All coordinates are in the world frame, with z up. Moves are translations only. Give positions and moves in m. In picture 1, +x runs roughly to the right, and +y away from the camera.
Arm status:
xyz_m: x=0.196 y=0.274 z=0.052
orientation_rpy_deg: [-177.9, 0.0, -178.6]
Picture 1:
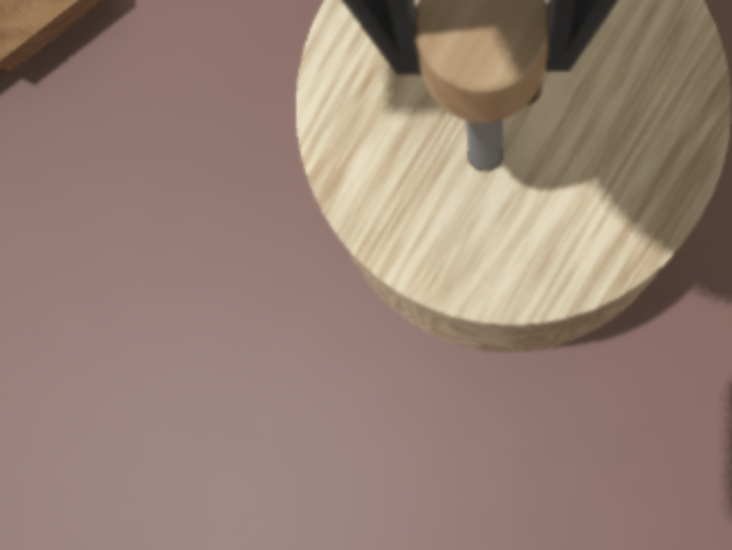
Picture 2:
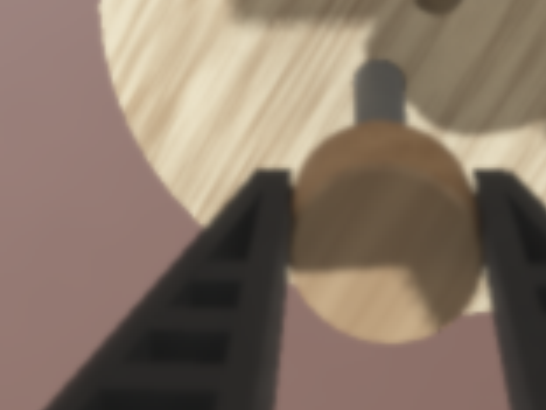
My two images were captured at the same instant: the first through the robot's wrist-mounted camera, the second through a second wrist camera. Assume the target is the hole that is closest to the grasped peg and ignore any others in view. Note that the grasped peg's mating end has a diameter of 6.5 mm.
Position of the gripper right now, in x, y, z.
x=0.196 y=0.274 z=0.052
